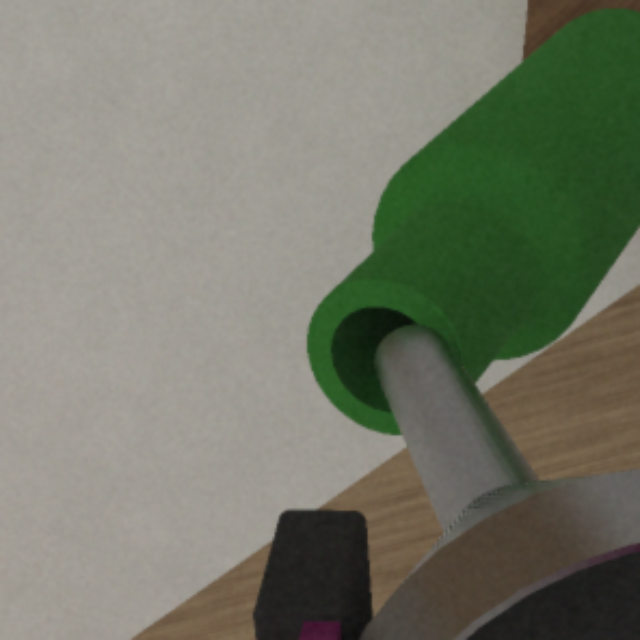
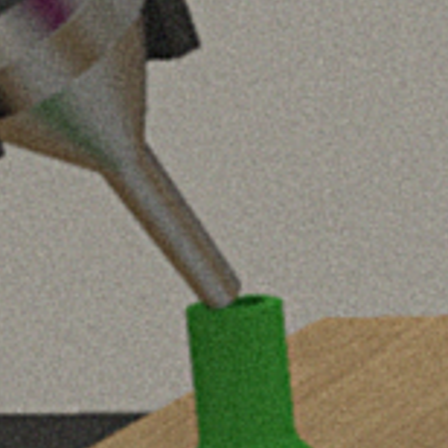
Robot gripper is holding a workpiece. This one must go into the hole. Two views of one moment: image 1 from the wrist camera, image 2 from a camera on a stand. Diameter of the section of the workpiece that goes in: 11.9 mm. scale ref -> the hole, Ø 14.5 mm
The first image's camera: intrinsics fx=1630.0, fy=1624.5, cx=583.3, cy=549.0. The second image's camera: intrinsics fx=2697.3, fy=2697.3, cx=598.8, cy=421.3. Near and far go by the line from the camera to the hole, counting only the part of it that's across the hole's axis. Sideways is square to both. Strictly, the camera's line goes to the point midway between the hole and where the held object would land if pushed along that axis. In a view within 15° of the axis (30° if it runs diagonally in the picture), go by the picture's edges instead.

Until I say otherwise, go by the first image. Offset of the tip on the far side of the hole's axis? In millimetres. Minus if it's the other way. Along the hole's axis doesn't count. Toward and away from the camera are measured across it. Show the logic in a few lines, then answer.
The first image: tip at (412, 359), hole at (385, 360)
The second image: tip at (222, 294), hole at (233, 302)
Let g be the gap along the axis, d the offset away from the first image's camera, and s the offset to the right in the first image
s ≈ 2.4 mm
In the first image it looks -2.3 mm out along the axis: 0.54 g + 0.84 d - 0.01 s = -2.3
In the second image it looks 2.0 mm out along the axis: 0.99 g + 0.16 d - 0.01 s = 2.0
Solving: g = 2.8 mm, d = -4.5 mm
Final answer: -4.5
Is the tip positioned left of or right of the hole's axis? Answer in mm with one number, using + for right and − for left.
2.4
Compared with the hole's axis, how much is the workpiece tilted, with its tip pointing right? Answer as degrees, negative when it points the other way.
-28
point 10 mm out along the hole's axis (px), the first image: (354, 394)
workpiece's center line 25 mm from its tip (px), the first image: (467, 460)
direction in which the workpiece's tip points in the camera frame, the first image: [-0.32, -0.54, 0.78]
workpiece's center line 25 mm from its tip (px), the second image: (160, 209)
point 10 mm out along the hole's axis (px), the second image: (228, 257)
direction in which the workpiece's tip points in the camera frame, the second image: [0.44, 0.69, 0.58]
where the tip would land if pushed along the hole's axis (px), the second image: (224, 307)
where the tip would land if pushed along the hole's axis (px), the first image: (420, 350)
